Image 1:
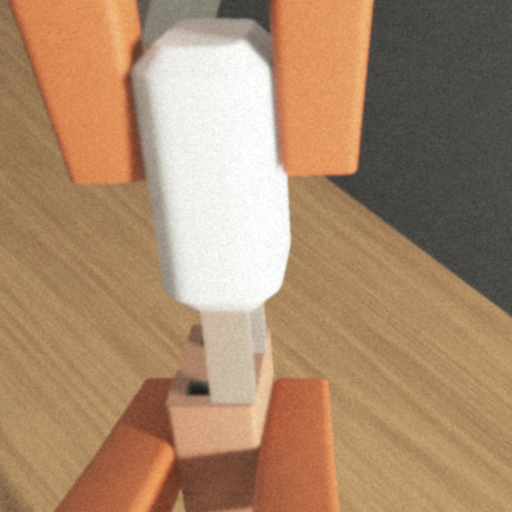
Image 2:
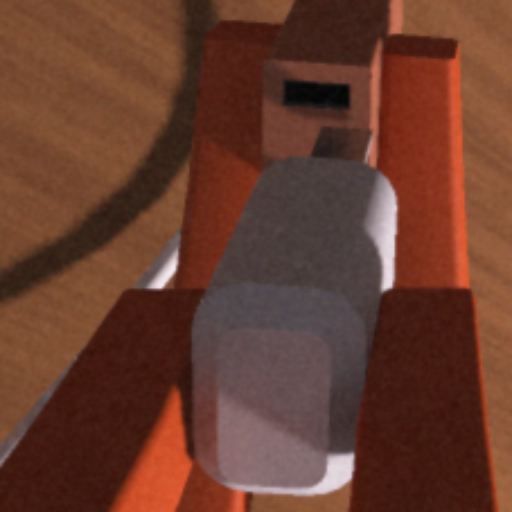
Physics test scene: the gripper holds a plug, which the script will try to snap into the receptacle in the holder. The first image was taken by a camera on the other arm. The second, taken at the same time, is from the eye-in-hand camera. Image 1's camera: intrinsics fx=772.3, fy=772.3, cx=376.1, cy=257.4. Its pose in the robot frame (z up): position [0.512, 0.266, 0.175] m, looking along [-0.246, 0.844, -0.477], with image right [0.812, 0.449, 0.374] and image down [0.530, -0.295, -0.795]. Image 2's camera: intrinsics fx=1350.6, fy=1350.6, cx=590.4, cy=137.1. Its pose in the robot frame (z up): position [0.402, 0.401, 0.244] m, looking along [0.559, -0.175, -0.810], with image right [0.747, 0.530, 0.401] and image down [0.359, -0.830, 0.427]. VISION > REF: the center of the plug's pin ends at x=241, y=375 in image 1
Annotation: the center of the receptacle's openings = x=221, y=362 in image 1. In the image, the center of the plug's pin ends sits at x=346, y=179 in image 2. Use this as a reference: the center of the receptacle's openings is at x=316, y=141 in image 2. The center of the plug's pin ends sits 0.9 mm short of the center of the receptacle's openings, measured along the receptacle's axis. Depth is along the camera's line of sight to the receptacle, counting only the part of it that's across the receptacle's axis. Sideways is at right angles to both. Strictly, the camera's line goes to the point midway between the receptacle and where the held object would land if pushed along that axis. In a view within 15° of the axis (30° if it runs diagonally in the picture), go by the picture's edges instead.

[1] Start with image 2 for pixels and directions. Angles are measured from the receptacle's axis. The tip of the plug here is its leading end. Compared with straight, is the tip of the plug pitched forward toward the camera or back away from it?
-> The tip is pitched back away from the camera.
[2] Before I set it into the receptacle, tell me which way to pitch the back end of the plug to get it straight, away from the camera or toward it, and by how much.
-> Away from the camera by 3°
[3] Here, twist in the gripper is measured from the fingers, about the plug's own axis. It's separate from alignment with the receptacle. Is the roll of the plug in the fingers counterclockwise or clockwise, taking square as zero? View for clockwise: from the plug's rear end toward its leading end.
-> Clockwise
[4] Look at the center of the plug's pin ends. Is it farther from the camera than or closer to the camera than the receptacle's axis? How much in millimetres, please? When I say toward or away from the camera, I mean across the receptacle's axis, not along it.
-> Farther, 3 mm
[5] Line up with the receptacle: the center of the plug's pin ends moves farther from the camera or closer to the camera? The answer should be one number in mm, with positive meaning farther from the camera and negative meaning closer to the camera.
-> -3
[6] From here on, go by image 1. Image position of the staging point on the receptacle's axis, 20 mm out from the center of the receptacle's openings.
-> x=207, y=253
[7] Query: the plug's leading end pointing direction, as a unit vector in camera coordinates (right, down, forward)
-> [0.00, 0.89, 0.47]
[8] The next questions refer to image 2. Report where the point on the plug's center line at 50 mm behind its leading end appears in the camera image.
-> x=276, y=400
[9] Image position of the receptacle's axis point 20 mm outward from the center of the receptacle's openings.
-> x=289, y=218
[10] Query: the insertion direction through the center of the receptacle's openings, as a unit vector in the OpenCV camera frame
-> [-0.03, -0.42, 0.91]
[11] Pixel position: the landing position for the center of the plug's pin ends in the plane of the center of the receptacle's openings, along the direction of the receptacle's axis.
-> x=347, y=175
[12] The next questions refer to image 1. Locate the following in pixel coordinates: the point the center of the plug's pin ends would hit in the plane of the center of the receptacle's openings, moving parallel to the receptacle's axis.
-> x=241, y=380
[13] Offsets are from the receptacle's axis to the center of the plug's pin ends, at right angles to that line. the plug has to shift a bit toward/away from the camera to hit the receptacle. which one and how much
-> away, 5 mm
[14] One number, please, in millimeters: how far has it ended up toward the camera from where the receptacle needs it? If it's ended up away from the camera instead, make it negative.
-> +5 mm
